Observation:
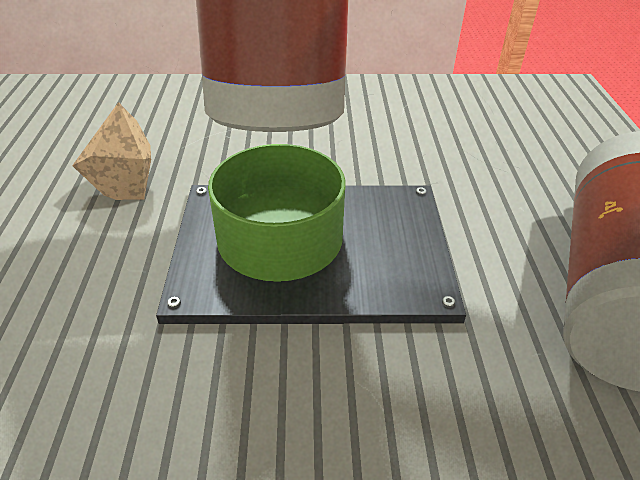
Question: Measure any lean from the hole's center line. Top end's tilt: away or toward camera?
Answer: away

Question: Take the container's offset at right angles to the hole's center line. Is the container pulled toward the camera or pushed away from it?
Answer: pulled

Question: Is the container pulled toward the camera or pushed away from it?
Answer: pulled

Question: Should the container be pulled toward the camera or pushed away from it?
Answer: pushed

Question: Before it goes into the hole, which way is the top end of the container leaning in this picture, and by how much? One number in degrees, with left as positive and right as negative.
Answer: -2°

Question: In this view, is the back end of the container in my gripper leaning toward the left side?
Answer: No
